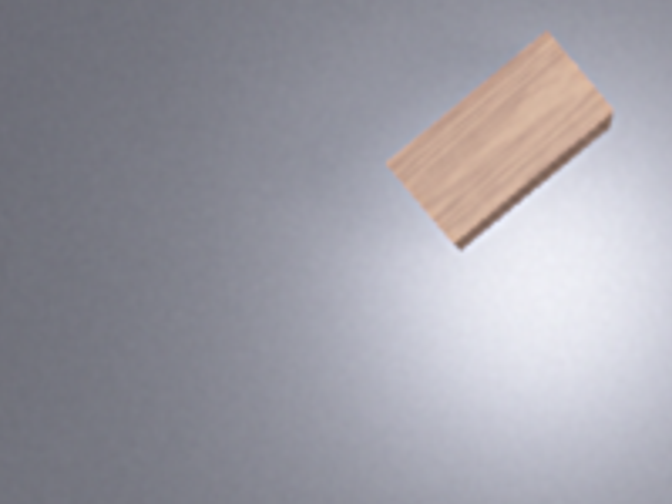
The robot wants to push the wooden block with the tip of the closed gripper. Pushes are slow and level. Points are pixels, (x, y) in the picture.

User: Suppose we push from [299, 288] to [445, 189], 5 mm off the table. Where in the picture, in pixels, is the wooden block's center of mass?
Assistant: [502, 145]

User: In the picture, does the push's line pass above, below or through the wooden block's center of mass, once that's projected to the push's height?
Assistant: Through it

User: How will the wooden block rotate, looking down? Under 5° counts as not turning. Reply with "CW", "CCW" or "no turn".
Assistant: no turn
